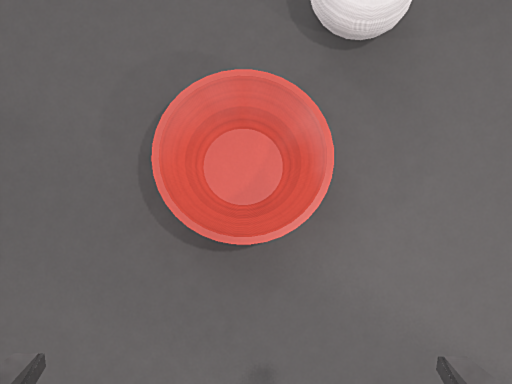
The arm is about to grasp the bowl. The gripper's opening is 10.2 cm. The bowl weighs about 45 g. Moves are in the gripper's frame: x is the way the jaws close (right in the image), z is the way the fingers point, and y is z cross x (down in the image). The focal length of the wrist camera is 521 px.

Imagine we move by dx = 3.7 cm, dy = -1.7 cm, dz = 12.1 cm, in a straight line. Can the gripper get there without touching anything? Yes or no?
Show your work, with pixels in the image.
Path of the gripper's tip: (242, 361) to (324, 175)
Height above the table: 13.2 cm to 3.6 cm
Nothing is in the way.
Answer: Yes
